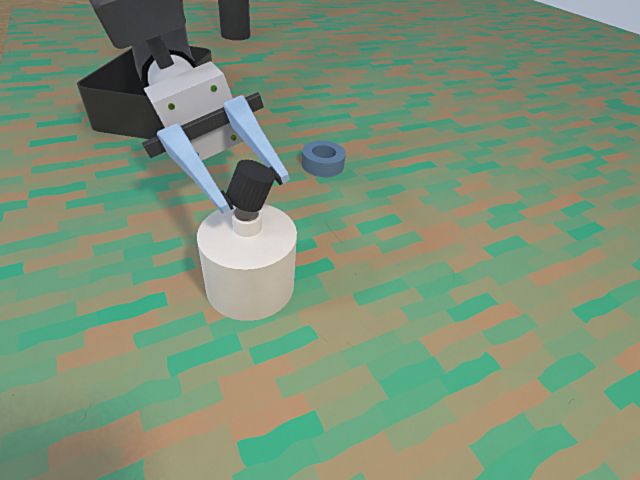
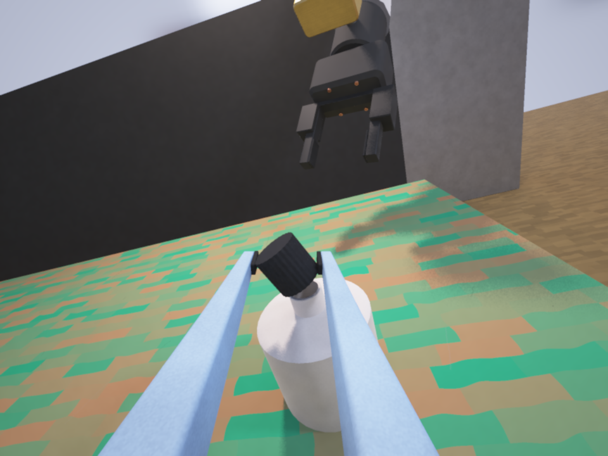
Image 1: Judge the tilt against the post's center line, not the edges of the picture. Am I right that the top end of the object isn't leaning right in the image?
No
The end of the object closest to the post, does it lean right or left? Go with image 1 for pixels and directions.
It leans left.
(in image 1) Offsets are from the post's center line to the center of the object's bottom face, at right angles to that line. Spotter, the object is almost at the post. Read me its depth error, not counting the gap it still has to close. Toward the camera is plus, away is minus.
-3 mm
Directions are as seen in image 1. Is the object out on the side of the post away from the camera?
Yes
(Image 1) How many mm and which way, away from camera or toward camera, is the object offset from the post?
3 mm away from the camera.
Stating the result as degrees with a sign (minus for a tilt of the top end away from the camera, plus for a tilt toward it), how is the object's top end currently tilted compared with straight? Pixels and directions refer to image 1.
-4°
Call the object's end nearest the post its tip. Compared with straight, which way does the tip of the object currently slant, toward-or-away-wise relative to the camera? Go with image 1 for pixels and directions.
Toward the camera
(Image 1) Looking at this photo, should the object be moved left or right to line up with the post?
It should be moved right.
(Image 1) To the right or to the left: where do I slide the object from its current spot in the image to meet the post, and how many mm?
To the right, 1 mm
